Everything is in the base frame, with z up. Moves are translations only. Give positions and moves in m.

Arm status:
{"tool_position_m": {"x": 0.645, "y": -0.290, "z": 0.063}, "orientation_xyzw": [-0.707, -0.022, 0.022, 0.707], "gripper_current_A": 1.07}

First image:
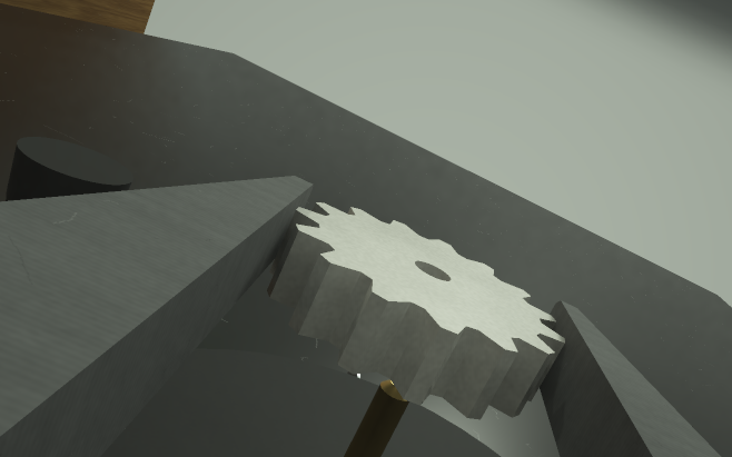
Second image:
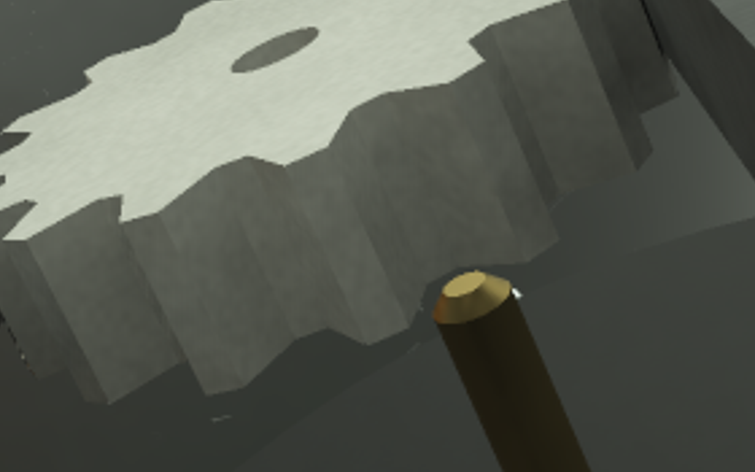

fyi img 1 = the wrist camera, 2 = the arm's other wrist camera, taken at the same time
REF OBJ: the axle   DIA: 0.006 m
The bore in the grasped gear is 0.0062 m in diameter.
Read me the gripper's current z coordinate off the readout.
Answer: 0.063 m

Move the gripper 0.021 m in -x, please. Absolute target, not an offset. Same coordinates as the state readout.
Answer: {"x": 0.624, "y": -0.290, "z": 0.063}

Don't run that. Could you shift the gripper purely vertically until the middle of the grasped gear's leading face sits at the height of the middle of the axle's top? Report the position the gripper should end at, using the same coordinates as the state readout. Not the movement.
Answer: {"x": 0.645, "y": -0.290, "z": 0.051}
